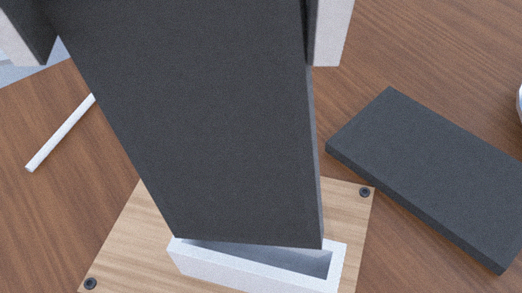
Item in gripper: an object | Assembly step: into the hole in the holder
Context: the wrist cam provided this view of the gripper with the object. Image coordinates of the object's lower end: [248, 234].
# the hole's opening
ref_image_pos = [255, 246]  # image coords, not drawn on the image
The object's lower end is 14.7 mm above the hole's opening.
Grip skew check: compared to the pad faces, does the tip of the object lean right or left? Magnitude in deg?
6.4 degrees right
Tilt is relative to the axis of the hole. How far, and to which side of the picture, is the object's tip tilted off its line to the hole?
2.3° to the right
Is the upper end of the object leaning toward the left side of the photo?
Yes
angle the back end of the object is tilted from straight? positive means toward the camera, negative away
-7.4°
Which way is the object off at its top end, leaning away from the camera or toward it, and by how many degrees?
Away from the camera, 7.4°
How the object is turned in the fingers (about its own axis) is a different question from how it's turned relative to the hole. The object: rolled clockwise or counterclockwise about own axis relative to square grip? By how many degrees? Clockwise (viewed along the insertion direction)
8.9 degrees clockwise
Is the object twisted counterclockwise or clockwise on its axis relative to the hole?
Counterclockwise
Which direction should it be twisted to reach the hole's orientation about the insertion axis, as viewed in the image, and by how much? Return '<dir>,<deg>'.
clockwise,7.6
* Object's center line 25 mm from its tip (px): [237, 202]
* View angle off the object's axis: 33.6 degrees
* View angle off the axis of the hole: 24.3 degrees
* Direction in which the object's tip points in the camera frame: [0.11, 0.66, 0.74]
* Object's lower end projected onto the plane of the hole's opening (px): [251, 247]
